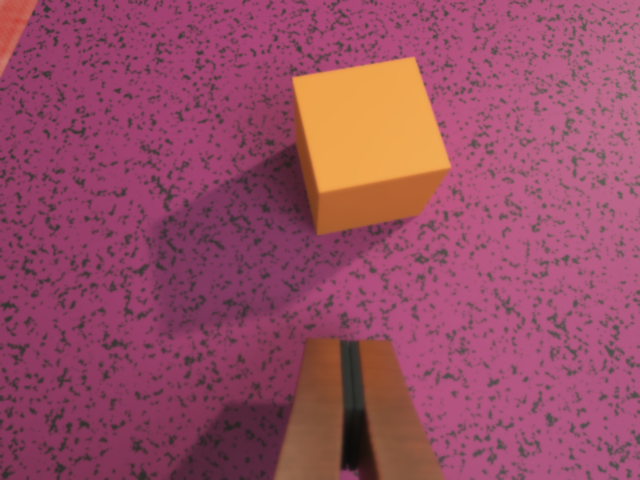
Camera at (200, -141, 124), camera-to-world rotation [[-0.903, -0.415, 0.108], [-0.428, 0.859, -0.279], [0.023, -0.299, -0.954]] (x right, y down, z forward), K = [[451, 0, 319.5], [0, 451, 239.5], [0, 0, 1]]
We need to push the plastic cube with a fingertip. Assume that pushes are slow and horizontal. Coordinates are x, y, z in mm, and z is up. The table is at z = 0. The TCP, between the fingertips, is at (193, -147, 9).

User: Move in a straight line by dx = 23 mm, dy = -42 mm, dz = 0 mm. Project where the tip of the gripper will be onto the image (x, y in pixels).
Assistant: (333, 189)

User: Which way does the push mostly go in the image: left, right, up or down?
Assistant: up

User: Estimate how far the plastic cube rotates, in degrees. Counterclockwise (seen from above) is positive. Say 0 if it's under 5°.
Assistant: -17

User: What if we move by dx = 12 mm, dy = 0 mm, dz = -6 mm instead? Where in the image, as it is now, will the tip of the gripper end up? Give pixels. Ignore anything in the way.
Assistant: (302, 350)
